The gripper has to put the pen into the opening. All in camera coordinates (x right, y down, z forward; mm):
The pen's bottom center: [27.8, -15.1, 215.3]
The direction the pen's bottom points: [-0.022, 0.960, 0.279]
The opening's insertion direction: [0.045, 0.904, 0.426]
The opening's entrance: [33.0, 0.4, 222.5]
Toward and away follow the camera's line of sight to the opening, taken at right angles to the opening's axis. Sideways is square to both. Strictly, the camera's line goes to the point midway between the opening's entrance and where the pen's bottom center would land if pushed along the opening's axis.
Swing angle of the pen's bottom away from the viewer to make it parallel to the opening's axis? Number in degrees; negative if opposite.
+9
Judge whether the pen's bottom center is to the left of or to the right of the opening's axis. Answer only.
left
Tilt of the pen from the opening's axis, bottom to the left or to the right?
left
